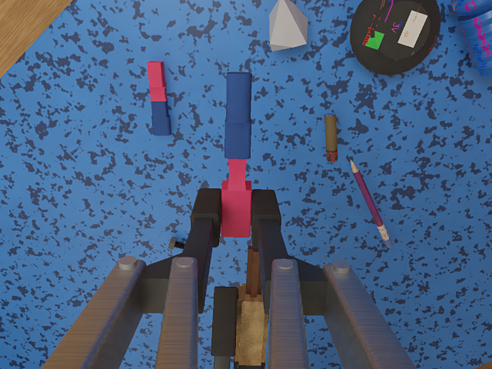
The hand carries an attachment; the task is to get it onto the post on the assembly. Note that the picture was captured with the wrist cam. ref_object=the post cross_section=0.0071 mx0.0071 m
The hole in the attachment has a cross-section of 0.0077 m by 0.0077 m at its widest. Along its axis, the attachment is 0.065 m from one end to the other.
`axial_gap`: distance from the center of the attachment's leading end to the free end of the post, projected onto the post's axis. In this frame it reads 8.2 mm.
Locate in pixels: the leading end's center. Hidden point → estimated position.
(235, 231)

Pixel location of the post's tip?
(256, 247)

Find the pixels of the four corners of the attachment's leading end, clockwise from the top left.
(222, 224), (249, 225), (250, 238), (220, 237)

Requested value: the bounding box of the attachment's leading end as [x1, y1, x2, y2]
[220, 224, 250, 238]

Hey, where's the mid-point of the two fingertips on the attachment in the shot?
(236, 203)

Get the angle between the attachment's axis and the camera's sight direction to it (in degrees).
64°

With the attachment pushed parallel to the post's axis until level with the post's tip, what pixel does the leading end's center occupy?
(235, 248)

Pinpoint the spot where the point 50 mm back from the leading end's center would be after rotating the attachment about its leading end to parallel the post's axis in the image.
(240, 113)

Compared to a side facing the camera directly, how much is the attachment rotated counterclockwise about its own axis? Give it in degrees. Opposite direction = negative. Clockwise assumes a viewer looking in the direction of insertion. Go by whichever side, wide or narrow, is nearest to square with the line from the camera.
0

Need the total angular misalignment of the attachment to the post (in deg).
2°
